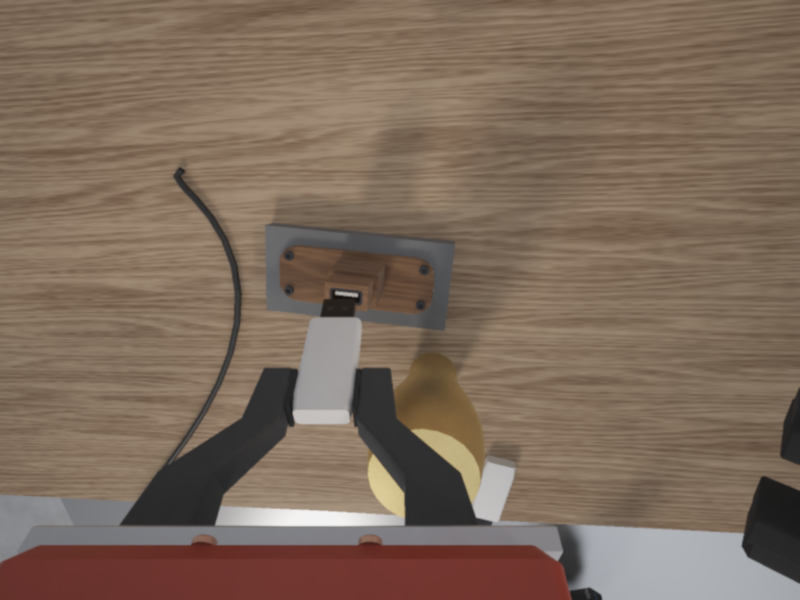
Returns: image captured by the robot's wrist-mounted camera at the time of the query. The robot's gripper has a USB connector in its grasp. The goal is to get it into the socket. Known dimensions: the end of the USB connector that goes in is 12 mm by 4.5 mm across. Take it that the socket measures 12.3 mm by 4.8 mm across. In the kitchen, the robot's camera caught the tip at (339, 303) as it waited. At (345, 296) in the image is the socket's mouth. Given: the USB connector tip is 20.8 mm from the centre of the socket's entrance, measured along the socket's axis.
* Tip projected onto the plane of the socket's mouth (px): (351, 288)

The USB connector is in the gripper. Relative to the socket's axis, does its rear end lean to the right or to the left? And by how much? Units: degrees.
Right, 6 degrees

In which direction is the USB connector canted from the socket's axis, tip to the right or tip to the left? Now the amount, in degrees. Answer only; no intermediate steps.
Left, 6 degrees

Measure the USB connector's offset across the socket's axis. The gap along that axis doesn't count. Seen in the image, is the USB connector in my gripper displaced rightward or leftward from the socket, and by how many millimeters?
Rightward, 2.5 mm

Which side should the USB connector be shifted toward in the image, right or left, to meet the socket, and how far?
Left, 2.5 mm

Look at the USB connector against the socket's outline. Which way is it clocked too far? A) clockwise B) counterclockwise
B

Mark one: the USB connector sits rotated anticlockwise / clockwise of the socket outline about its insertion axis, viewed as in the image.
anticlockwise
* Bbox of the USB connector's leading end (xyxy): [323, 298, 355, 307]
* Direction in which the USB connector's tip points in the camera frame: [0.00, -0.64, 0.77]
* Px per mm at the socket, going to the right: 2.3

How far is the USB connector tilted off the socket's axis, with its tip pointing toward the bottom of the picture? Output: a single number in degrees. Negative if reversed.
-22
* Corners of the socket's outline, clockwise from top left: (332, 289), (360, 292), (359, 303), (331, 300)

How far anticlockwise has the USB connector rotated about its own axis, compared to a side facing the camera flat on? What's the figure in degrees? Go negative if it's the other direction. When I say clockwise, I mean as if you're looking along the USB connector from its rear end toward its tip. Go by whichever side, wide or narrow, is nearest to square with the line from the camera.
12

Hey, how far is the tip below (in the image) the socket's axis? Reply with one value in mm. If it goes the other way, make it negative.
-4.0

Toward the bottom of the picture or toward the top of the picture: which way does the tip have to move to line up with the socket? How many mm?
Down, 4.0 mm
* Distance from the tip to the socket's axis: 4.7 mm
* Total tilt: 23 degrees
